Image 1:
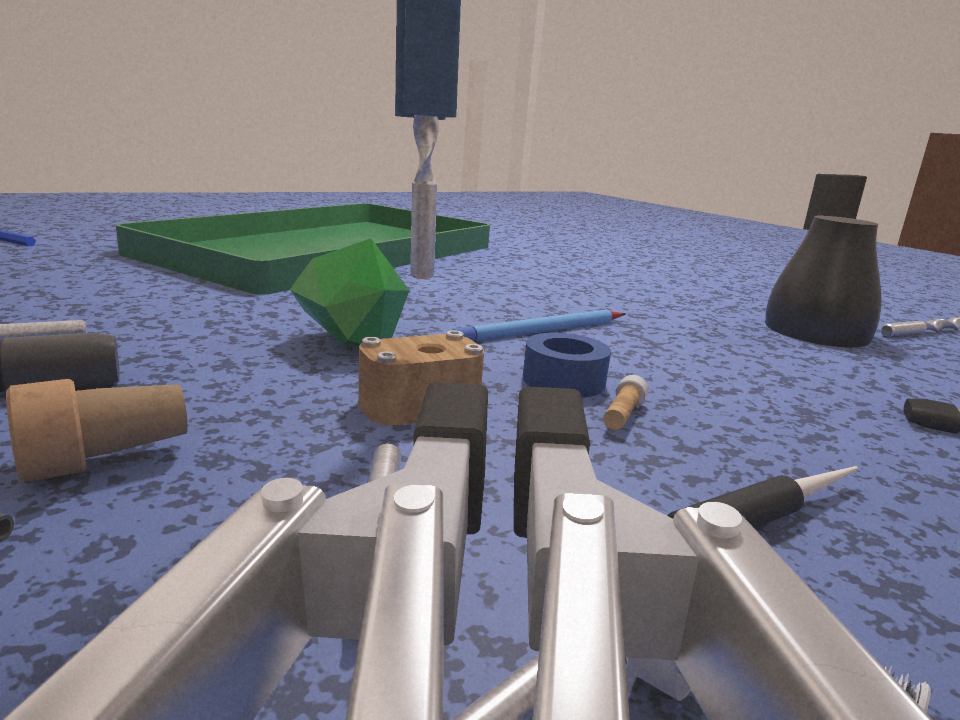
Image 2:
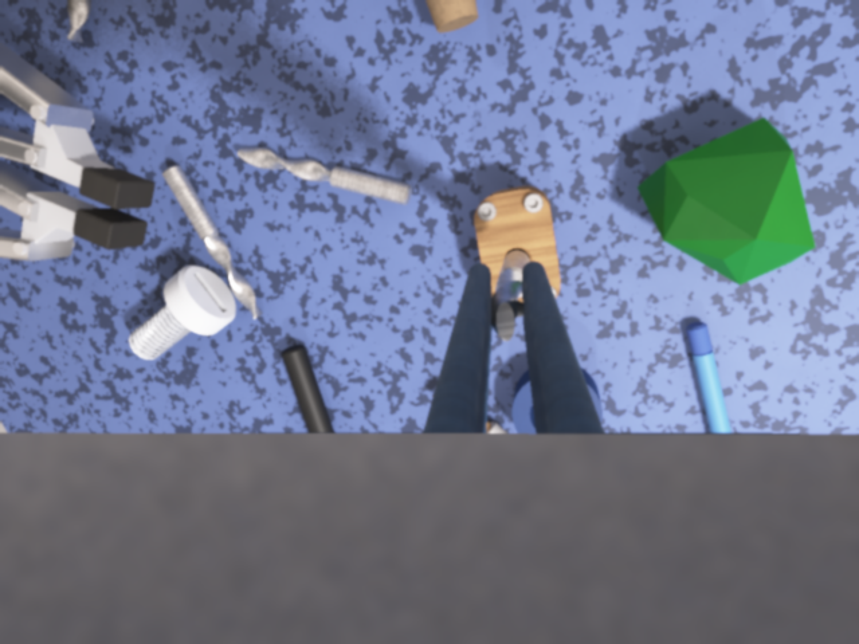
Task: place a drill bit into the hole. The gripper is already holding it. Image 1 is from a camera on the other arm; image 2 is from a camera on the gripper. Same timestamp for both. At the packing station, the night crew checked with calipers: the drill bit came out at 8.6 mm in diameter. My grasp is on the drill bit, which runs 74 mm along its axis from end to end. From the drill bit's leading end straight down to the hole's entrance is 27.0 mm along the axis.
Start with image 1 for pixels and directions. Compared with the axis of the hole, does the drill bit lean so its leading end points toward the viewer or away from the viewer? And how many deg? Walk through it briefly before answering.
If it were straight, the drill bit would be seen about 77° from end-on
It's seen about 78° from end-on
Its back end leans 78 - 77 = 1° away from the viewer, so its leading end points toward the viewer
Answer: 1° toward

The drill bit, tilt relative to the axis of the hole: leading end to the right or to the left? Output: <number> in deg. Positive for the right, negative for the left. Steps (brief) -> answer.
Leading end at (422, 276)
50 mm back along its center line: (425, 130)
If it were straight, that would be at (429, 130)
The difference has a component of 3.5 px to the left
At about 3.0 px/mm, that's 3.5 / 3.0 = 1.2 mm
Its back end leans asin(1.2 / 50) = 1° that way, so its leading end points to the right
Answer: 1

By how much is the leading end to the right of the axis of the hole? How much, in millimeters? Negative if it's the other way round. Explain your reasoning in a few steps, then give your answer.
Leading end at (422, 276), hole at (430, 348)
Gap along the axis ≈ 27.0 mm
Pushed straight in, it lands at (418, 347)
Its miss has a component of 12.1 px to the left
Scale that way ≈ 2.68 px/mm
Offset = 12.1 / 2.68 = 4.5 mm
Answer: -4.5
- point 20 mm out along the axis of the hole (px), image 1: (433, 296)
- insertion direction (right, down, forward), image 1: [-0.08, 0.94, 0.34]
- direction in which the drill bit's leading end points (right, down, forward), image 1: [-0.05, 0.94, 0.33]
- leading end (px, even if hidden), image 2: (516, 262)
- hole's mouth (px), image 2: (516, 261)
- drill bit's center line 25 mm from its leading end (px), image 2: (514, 277)
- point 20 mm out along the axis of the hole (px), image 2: (513, 271)
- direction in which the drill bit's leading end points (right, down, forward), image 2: [0.17, -0.26, 0.95]
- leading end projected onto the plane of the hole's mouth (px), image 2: (520, 249)

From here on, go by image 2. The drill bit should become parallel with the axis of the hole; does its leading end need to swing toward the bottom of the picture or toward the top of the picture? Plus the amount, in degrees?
1° up

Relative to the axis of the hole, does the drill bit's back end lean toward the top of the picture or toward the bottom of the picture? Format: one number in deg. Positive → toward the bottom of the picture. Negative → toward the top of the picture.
-1
